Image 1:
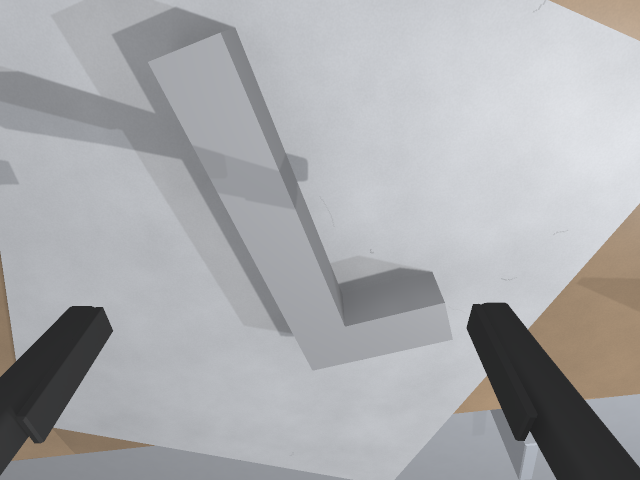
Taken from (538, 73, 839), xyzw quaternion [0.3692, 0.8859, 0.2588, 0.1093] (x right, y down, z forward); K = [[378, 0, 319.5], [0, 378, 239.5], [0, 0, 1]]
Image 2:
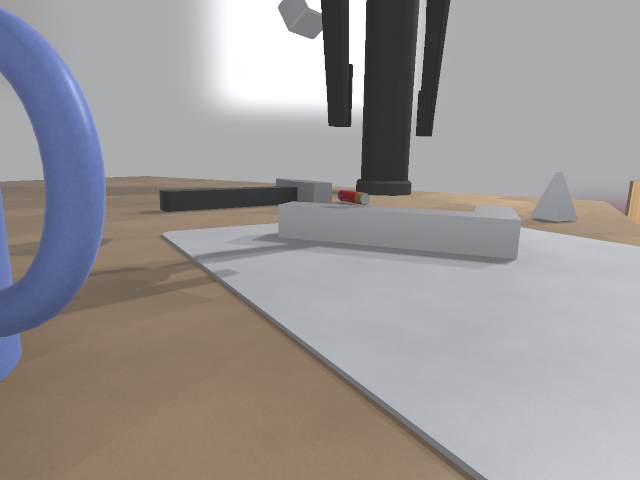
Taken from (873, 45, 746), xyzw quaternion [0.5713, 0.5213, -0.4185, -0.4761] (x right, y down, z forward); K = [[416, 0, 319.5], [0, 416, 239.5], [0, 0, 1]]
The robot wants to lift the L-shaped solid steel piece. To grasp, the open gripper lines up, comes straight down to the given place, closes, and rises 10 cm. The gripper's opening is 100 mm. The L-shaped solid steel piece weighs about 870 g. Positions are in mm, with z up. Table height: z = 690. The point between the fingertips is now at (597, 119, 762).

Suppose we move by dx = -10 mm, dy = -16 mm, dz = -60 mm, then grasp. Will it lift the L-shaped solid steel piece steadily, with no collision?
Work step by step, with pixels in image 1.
Open fingertips: (156, 174) and (416, 171)
Their height above the table: 13 mm
Way in: clear.
The fingers overlap it by 10 mm from their tips.
Width at the pads: 26 mm
Once gripped, the pads press on it about 10° from head-on.
Weight: about 870 g
Center of mass: (311, 254), 45 mm horizontally from the middle of where it's gripped
That's more twist than the pads can resist.
Answer: No.

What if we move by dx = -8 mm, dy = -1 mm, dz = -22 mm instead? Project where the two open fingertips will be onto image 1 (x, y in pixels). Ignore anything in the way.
(150, 253) and (466, 250)

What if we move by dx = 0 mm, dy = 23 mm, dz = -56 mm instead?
(220, 252) and (455, 249)

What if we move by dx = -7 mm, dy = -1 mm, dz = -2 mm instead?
(121, 298) and (485, 295)

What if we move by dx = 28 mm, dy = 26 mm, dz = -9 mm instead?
(148, 378) and (432, 376)

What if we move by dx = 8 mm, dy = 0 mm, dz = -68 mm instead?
(173, 217) and (401, 215)

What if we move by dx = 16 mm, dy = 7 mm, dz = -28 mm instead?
(142, 297) and (417, 294)

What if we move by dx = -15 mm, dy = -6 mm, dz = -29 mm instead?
(157, 219) and (469, 216)
